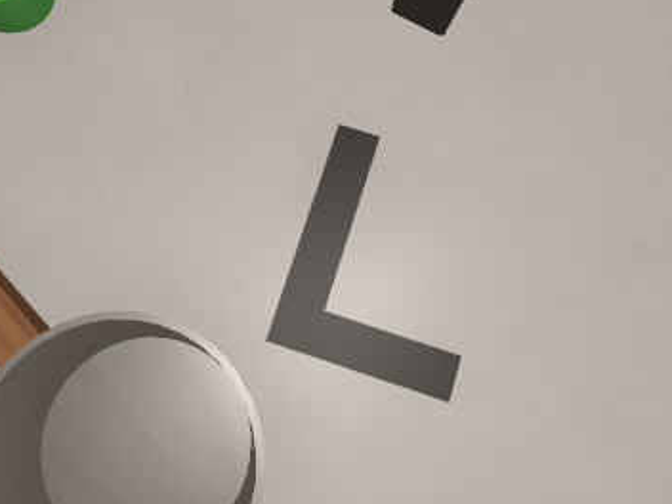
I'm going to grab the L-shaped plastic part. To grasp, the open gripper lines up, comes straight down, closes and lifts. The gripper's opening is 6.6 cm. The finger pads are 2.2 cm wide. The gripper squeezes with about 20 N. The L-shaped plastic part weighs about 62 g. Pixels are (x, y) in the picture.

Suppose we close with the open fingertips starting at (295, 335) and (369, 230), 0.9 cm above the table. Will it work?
No
